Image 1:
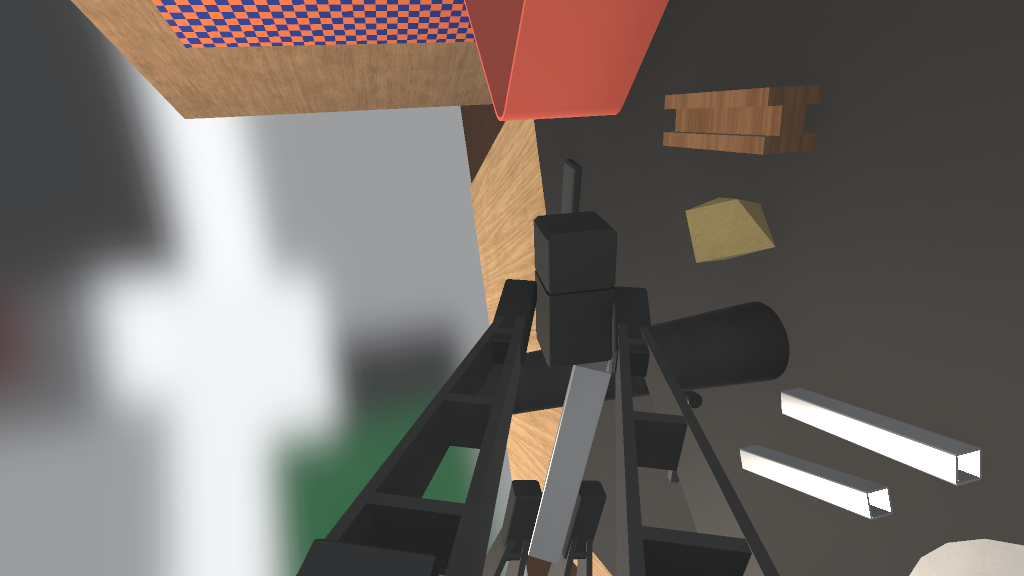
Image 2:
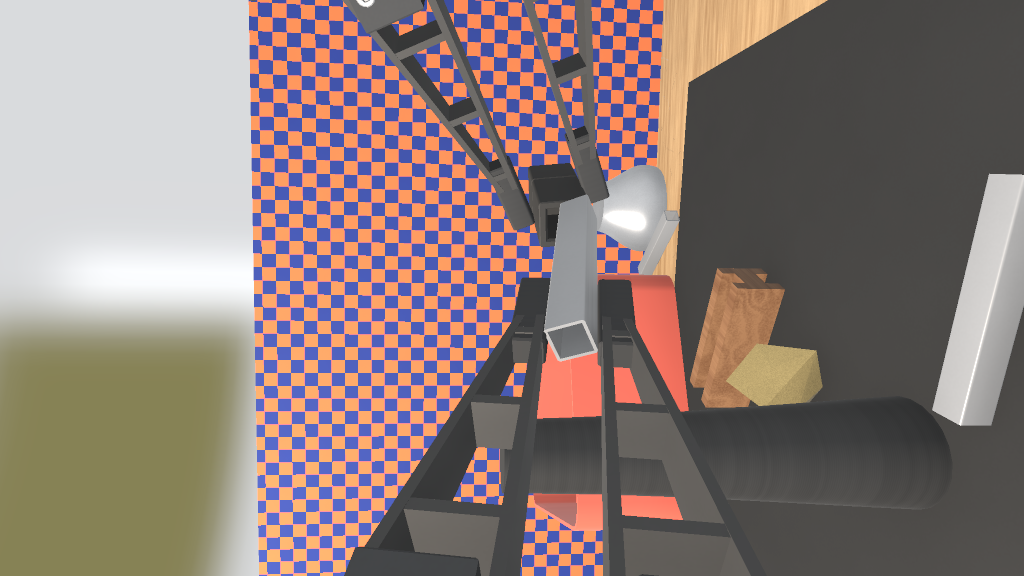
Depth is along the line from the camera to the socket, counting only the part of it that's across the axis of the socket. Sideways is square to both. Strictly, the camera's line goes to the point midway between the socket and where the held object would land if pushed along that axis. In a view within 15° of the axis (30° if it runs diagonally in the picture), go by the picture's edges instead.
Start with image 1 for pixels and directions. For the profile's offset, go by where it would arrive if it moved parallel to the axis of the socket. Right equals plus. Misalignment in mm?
5.9 mm
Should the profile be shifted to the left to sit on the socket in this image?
Yes
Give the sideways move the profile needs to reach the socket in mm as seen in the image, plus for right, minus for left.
-5.9 mm
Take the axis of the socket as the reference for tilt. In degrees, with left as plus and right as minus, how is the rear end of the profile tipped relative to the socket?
+11°
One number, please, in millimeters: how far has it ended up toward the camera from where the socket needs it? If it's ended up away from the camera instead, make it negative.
+3.5 mm
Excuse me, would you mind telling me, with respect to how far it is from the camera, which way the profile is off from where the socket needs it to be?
Too near the camera
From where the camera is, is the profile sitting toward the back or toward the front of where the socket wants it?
front
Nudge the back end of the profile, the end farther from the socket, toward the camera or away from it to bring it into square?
Away from it
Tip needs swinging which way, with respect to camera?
Toward the camera.
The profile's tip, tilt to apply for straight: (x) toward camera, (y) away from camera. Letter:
x
